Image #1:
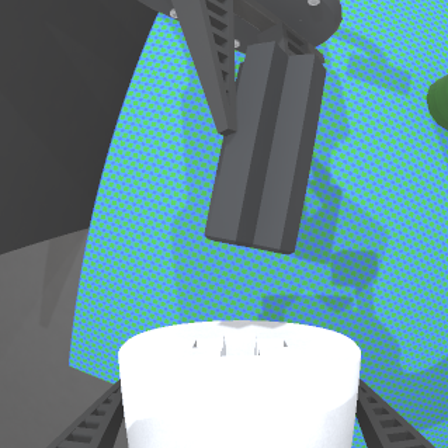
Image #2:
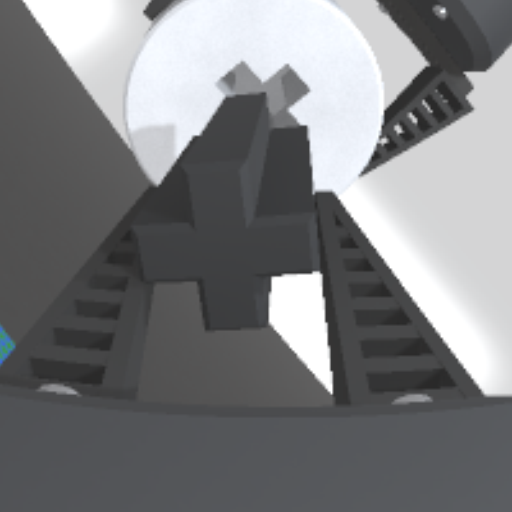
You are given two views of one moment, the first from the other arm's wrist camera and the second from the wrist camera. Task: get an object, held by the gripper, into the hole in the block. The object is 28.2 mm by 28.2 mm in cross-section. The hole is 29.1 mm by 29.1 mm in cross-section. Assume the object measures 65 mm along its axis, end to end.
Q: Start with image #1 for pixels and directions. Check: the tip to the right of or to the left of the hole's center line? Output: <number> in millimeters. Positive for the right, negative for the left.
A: 2.3
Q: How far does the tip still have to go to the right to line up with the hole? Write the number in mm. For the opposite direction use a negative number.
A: -2.3
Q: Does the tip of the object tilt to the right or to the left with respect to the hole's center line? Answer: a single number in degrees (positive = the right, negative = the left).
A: -11
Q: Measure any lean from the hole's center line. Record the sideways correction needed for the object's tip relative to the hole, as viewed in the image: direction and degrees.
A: Right, 11°
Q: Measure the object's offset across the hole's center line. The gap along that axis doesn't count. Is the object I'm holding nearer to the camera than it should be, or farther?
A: It's farther than it should be.
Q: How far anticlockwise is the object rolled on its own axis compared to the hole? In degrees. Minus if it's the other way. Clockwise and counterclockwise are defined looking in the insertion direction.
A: -34
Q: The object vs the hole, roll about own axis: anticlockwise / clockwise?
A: Clockwise
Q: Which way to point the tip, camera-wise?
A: Toward the camera.
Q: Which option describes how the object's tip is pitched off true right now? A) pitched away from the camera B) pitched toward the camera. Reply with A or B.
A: A
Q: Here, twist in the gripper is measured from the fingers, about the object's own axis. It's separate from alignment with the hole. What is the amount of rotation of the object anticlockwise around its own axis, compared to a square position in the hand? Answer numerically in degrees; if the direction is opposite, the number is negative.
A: 8
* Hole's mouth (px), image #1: (240, 343)
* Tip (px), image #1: (247, 246)
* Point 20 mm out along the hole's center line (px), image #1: (240, 280)
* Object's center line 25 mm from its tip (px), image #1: (261, 170)
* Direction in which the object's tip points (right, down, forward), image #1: [-0.19, 0.97, 0.16]
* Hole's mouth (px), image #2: (261, 108)
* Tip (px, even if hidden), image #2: (252, 149)
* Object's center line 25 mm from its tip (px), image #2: (244, 178)
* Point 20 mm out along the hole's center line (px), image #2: (263, 134)
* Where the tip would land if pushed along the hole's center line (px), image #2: (250, 107)
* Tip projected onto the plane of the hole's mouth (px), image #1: (247, 341)
